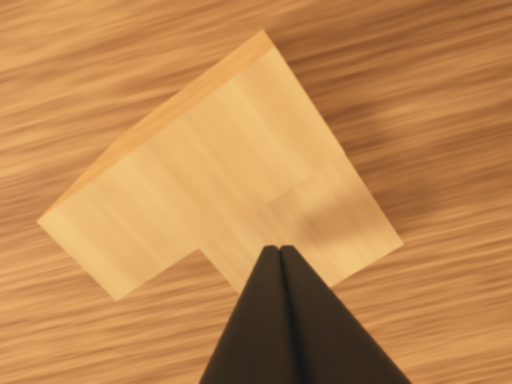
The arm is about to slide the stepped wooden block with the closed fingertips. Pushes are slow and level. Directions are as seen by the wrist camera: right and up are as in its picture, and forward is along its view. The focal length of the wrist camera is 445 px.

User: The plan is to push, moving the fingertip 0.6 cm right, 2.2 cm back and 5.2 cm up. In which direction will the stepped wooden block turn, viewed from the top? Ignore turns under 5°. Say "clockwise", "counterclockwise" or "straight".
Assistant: counterclockwise
